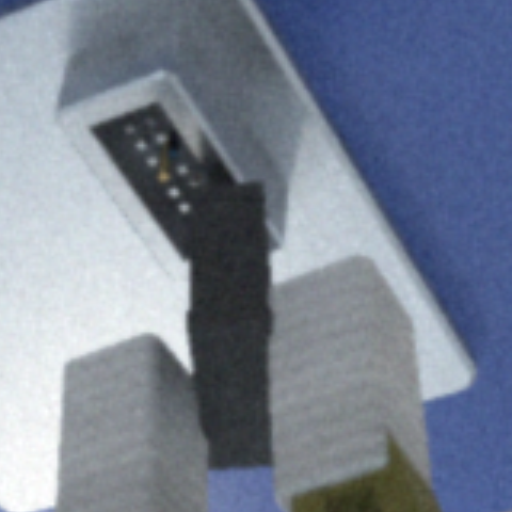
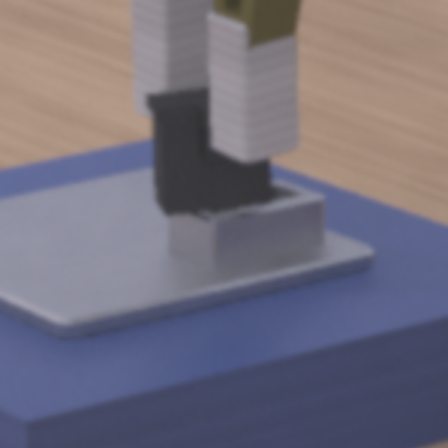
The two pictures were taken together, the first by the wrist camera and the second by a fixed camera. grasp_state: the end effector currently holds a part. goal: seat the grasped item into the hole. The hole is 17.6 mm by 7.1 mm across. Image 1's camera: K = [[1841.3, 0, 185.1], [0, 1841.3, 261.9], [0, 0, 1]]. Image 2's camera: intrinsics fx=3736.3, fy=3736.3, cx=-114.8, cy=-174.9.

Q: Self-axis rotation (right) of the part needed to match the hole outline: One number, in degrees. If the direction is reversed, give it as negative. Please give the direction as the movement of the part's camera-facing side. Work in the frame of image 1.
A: -23
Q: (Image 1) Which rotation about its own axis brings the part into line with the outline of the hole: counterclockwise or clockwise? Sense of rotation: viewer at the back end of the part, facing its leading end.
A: Counterclockwise
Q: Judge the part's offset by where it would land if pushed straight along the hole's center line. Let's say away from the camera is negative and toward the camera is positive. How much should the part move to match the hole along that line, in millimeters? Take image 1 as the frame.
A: +5.6 mm
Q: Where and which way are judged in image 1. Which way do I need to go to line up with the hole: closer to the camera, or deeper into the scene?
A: Closer to the camera.
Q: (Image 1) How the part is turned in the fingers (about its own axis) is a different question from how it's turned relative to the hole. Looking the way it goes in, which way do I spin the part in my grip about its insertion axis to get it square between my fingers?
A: Counterclockwise
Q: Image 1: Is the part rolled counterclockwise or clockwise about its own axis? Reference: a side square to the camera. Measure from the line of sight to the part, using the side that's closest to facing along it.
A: Counterclockwise
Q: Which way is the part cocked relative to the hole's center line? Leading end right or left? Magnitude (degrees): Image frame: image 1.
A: Left, 6°
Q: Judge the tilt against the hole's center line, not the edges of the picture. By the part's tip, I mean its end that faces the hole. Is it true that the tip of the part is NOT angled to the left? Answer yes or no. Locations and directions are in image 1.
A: no
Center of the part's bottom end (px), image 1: [233, 249]
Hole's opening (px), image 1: [171, 184]
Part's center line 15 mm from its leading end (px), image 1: [237, 374]
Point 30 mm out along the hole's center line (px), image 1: [132, 439]
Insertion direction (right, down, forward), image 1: [0.09, -0.69, 0.72]
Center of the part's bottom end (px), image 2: [213, 203]
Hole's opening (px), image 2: [246, 199]
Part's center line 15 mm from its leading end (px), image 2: [210, 112]
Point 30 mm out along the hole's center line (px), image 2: [245, 12]
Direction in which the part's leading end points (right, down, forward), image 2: [0.05, 0.96, 0.28]
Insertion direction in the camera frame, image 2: [0.02, 0.98, 0.19]
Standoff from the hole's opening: 1.3 mm
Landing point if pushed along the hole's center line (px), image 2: [213, 211]
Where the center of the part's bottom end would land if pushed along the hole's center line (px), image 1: [234, 239]
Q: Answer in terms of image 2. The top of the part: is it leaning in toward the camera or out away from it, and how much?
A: In toward the camera, 6 degrees
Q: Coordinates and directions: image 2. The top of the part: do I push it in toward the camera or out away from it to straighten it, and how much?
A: Out away from the camera, 6 degrees
